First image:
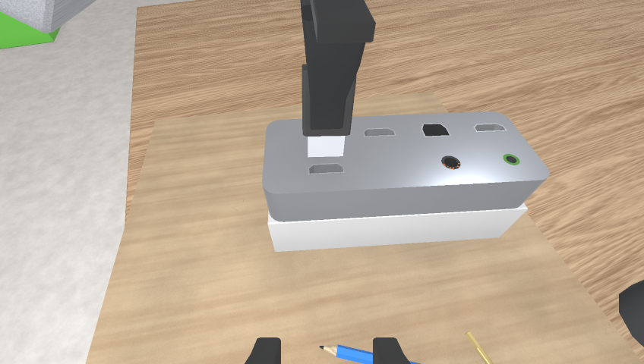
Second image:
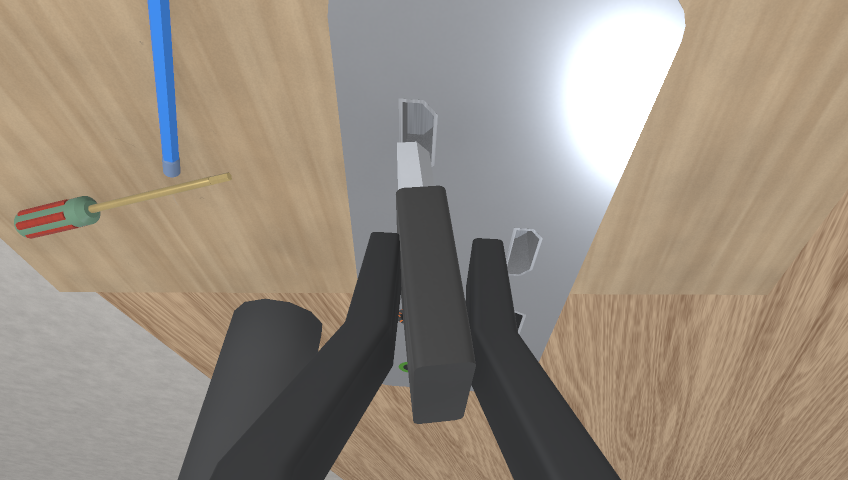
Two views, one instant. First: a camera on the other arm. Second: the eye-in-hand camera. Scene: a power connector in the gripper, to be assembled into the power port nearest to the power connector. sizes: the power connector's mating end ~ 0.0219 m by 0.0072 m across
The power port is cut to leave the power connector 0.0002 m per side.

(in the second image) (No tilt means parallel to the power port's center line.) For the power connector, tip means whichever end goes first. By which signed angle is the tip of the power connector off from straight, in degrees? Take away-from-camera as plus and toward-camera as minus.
-2°
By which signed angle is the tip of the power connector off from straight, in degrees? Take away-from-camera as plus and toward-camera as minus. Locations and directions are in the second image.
-2°
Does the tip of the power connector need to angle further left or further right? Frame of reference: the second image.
Further right
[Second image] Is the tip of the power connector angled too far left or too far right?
Too far left
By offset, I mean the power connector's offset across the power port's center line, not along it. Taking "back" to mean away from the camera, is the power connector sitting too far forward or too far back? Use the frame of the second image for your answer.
too far forward
